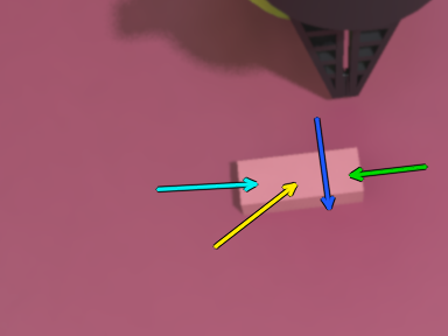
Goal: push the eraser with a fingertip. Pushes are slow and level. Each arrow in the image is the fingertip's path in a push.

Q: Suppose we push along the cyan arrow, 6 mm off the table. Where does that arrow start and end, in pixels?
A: From (158, 189) to (255, 184)

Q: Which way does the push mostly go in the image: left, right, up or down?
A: right

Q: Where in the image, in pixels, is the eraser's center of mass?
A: (300, 181)

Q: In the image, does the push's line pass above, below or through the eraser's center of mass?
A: Through it

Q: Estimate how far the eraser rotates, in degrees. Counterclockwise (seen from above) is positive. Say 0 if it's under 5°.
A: 0
